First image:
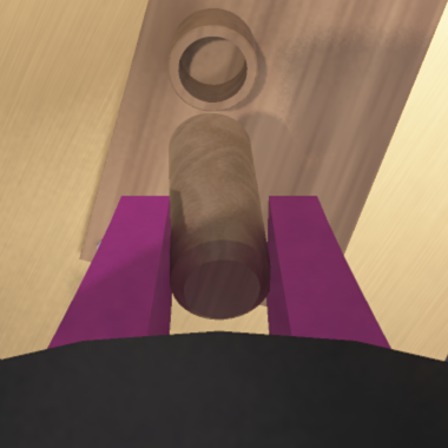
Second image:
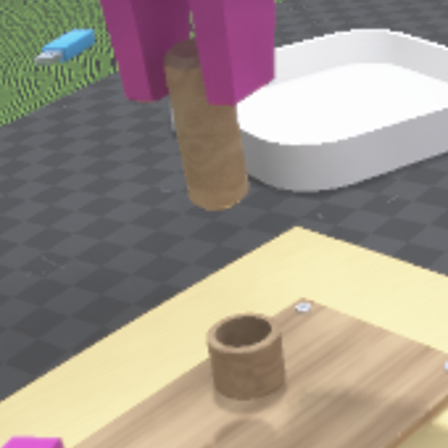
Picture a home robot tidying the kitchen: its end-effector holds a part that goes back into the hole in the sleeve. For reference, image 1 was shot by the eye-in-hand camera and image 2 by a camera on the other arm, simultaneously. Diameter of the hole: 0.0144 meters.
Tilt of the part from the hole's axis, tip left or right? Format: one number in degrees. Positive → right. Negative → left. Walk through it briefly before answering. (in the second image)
Tip at (220, 197)
30 mm back along its center line: (200, 83)
If it were straight, that would be at (203, 75)
The difference has a component of 4.2 px left
At about 4.62 px/mm, that's 4.2 / 4.62 = 0.9 mm
Its back end leans asin(0.9 / 30) = 2° that way, so its tip points right
Answer: 2

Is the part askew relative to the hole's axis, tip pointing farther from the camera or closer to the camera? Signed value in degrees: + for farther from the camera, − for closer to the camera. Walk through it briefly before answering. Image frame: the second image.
If it were straight, the part would be seen about 66° from end-on
It's seen about 58° from end-on
Its back end leans 66 - 58 = 8° closer to the camera, so its tip points farther from the camera
Answer: 8

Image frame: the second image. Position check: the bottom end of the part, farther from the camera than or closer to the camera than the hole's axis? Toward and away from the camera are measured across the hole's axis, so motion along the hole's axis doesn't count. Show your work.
The second image: tip at (220, 197), hole at (242, 331)
The first image: tip at (209, 143), hole at (212, 70)
Let g be the gap along the axis, d the offset away from the second image's camera, and s the offset to the right in the second image
s ≈ -0.8 mm
In the second image it looks 31.5 mm out along the axis: 0.85 g + 0.52 d = 31.5
In the first image it looks 12.5 mm out along the axis: 0.31 g - 0.78 d - 0.54 s = 12.5
Solving: g = 37.4 mm, d = -0.6 mm
Answer: closer

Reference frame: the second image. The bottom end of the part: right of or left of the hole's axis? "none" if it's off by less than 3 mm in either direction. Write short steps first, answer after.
Tip at (220, 197), hole at (242, 331)
Gap along the axis ≈ 37.4 mm
Pushed straight in, it lands at (239, 333)
Its miss has a component of 3.3 px left
Scale that way ≈ 3.99 px/mm
Offset = 3.3 / 3.99 = 0.8 mm
Answer: none
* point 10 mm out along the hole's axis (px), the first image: (212, 85)
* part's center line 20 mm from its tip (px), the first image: (215, 210)
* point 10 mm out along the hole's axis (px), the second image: (237, 297)
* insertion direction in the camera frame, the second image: [0.05, 0.79, 0.61]
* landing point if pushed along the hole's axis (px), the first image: (211, 74)

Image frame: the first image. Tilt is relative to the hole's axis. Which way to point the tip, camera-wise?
Away from the camera.

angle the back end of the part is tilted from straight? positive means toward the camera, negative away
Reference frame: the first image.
-8°

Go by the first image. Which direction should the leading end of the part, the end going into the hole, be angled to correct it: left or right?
right

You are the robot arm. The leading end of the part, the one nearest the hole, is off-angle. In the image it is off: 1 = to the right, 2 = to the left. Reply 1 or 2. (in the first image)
2
